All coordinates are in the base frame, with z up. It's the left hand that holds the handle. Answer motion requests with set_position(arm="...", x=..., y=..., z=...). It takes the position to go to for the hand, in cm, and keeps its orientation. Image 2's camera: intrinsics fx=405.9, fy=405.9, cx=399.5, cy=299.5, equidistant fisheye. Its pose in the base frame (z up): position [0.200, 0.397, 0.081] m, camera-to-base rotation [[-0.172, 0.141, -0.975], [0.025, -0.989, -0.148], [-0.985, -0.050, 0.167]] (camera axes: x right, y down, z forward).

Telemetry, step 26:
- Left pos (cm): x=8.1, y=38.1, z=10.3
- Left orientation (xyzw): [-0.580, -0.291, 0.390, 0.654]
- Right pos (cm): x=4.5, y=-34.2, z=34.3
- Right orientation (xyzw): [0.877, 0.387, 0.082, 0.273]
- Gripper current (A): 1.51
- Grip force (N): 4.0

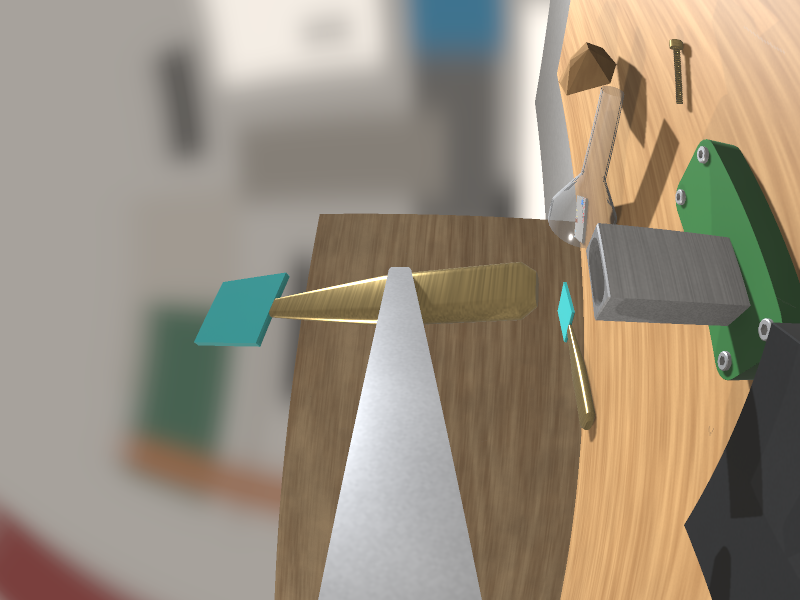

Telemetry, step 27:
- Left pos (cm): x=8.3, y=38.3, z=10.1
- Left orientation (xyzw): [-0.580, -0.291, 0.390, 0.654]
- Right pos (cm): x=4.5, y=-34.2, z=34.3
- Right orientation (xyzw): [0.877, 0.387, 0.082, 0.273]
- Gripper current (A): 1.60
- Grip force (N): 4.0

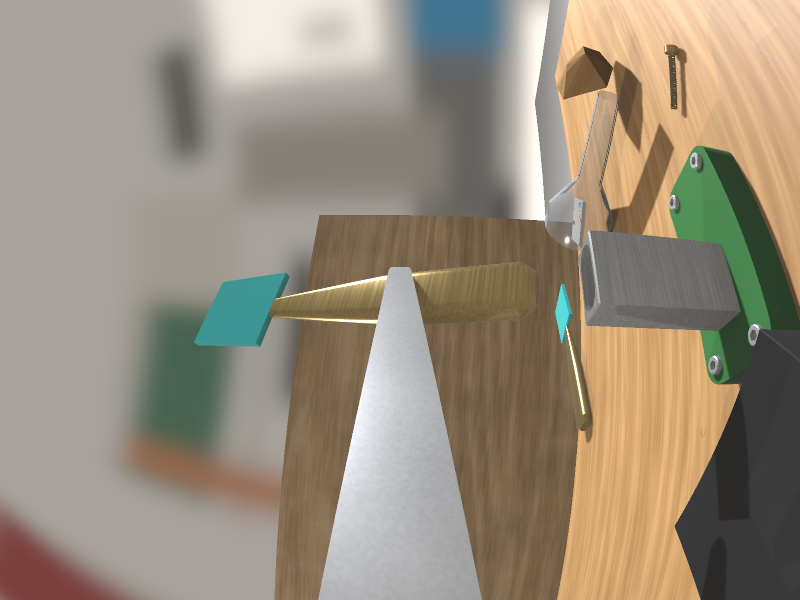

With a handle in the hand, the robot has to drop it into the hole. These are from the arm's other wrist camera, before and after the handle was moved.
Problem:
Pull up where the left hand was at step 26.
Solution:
x=8.1, y=38.1, z=10.3
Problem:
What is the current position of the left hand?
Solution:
x=8.3, y=38.3, z=10.1
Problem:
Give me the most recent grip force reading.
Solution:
4.0 N
